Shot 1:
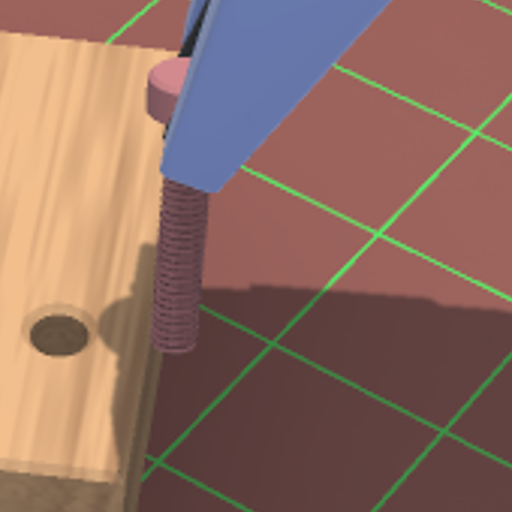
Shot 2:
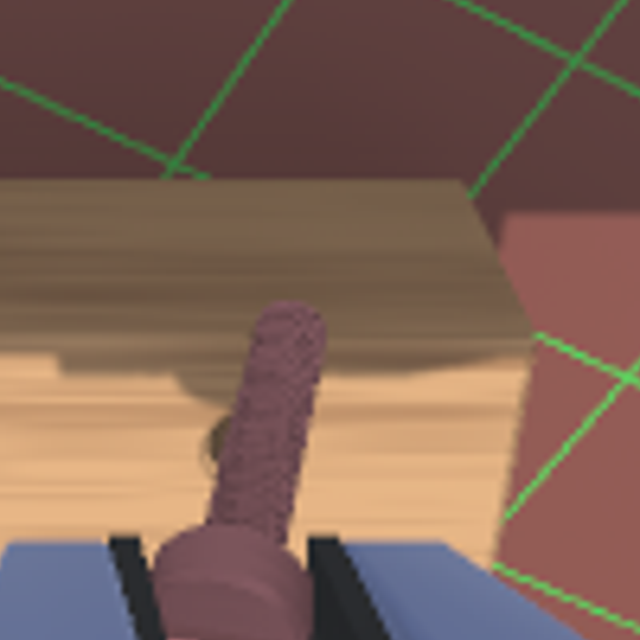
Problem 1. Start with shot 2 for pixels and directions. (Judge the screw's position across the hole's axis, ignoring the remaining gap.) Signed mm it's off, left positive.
-5.8 mm
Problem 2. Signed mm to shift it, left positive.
5.8 mm
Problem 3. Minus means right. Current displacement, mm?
-5.8 mm
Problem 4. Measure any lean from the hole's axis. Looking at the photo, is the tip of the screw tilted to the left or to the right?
To the right.
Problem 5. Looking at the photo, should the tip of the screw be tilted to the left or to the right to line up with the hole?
To the left.
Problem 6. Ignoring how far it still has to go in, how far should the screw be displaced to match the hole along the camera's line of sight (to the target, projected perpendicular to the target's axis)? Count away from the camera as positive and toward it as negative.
+13.2 mm
